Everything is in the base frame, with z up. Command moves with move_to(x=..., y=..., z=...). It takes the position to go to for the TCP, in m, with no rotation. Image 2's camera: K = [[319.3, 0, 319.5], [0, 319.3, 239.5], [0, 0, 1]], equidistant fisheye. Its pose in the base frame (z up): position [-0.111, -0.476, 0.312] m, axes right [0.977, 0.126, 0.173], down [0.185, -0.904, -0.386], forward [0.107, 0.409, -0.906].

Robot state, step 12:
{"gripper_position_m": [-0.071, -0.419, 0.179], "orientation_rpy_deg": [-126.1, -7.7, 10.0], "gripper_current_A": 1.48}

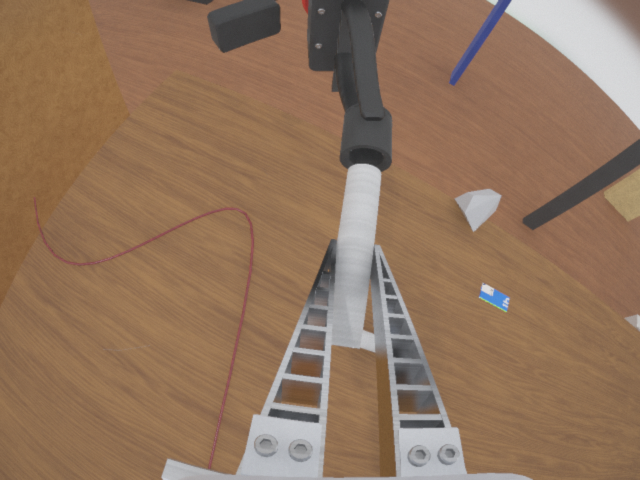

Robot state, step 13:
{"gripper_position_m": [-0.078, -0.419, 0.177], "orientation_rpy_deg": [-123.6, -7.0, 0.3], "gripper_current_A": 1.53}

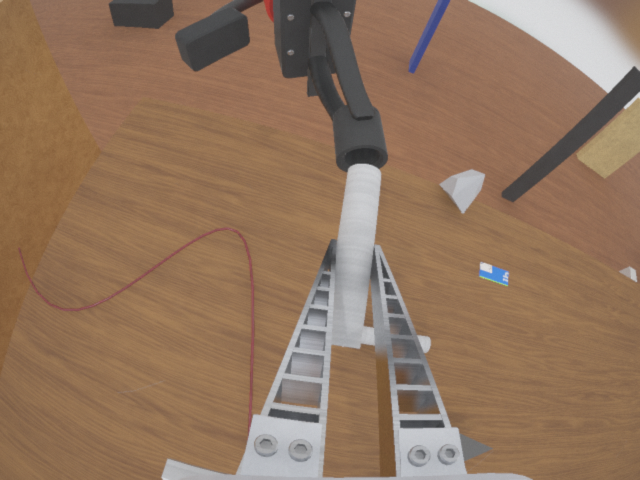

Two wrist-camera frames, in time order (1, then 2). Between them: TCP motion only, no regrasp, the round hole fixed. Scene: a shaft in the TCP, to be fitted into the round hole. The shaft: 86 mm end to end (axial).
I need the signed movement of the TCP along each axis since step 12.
[-0.007, 0.000, -0.002]
